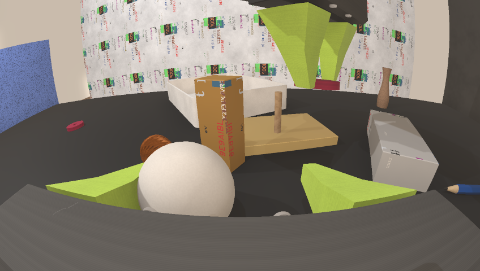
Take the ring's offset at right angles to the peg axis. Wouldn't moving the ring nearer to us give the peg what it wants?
No
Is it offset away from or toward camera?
Toward
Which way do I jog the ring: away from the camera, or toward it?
away
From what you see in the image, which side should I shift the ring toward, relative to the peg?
The left
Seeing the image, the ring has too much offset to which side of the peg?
The right
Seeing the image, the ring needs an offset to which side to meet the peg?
The left
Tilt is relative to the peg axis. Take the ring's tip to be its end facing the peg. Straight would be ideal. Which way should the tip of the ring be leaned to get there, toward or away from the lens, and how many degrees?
Away from the lens, 6°
